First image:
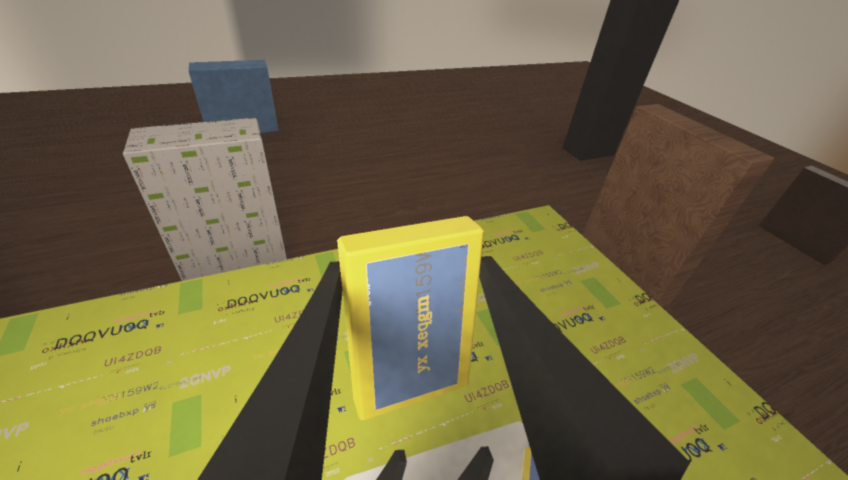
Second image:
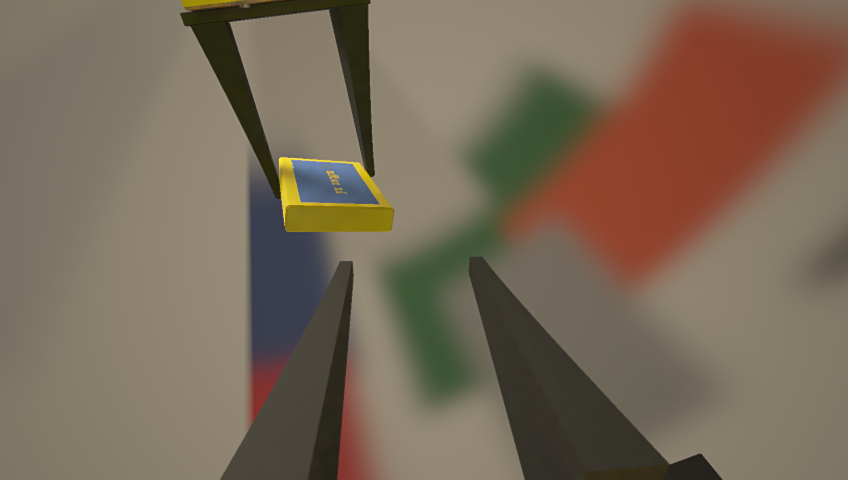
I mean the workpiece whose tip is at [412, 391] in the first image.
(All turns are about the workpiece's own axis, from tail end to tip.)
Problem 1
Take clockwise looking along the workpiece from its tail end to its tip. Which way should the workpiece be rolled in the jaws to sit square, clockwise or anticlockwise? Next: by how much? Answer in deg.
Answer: 17 degrees clockwise
